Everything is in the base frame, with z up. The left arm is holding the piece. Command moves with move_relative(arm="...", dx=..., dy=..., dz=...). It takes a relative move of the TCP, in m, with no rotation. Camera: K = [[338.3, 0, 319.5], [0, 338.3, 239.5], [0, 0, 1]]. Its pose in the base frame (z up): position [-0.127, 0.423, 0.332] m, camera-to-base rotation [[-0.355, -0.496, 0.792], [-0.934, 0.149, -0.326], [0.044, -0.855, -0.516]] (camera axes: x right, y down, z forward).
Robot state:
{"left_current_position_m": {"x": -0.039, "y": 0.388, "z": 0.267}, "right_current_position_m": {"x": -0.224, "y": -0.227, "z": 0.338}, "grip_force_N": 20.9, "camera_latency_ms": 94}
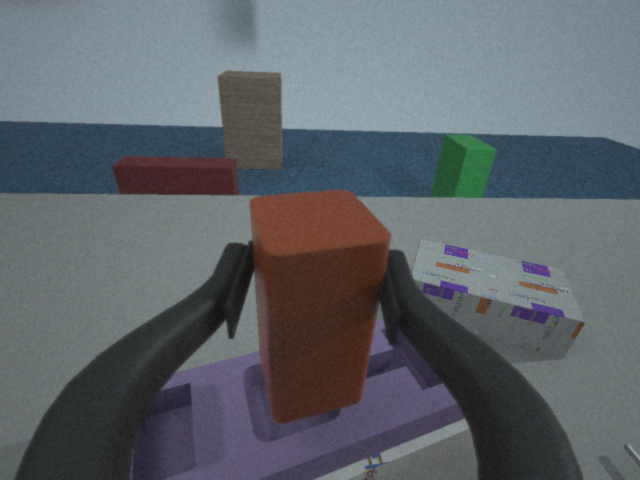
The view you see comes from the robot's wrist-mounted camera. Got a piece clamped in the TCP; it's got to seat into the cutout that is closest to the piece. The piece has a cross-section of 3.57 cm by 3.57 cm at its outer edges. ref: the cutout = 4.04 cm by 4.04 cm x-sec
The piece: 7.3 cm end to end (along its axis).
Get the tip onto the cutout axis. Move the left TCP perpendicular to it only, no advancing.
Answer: move_relative(arm="left", dx=0.013, dy=0.004, dz=0.000)
